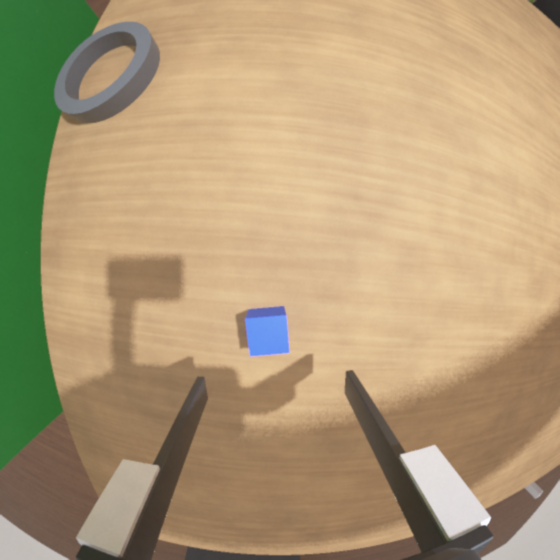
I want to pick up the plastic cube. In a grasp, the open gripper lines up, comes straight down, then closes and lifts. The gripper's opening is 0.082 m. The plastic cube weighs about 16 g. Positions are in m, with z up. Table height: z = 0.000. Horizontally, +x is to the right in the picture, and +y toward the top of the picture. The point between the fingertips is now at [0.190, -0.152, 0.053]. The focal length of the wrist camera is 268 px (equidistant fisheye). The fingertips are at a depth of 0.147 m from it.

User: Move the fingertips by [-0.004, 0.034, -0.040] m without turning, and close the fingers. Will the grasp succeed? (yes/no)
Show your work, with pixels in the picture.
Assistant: Open fingertips: [210, 315] and [328, 310]
Their height above the table: 0.012 m
Way in: clear.
The fingers overlap it by 0.014 m from their tips.
Width at the pads: 0.025 m
Once gripped, the pads press on it head-on.
Weight: about 16 g
Center of mass: [267, 330], 0.010 m horizontally from the middle of where it's gripped
The pads can hold that.
Answer: yes

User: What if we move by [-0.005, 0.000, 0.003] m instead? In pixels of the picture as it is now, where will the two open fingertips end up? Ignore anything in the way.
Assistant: [197, 390] and [338, 385]

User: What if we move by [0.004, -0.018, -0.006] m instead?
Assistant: [218, 407] and [346, 400]

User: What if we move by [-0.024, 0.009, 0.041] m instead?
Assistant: [138, 409] and [318, 412]

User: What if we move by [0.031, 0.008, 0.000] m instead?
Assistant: [258, 378] and [394, 366]

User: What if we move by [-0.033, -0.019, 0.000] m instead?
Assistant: [161, 409] and [289, 411]
